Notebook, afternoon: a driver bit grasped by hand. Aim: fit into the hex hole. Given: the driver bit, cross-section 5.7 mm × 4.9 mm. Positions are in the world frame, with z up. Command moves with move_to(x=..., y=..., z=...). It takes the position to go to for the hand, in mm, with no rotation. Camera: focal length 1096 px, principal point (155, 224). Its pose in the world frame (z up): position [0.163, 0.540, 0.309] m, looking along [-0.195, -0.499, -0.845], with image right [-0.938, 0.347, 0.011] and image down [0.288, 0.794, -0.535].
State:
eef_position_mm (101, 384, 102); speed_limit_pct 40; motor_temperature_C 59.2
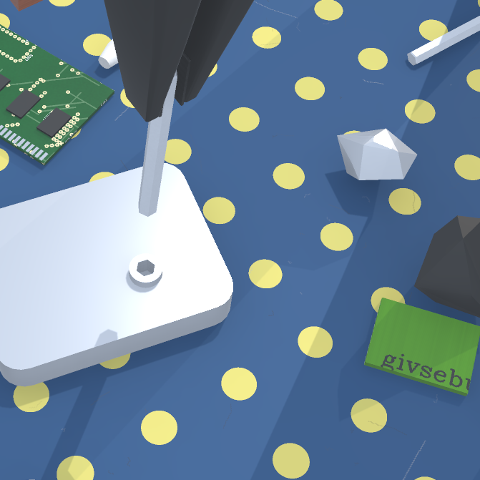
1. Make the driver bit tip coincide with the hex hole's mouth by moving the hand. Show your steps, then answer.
Now at (101, 384, 102)
Move by (0, -1, -35)
x: 101 + 0 = 101
y: 384 - 1 = 383
z: 102 - 35 = 67
=> move_to(x=101, y=383, z=67)

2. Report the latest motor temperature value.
59.2 C

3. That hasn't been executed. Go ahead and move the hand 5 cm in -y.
move_to(x=101, y=334, z=102)
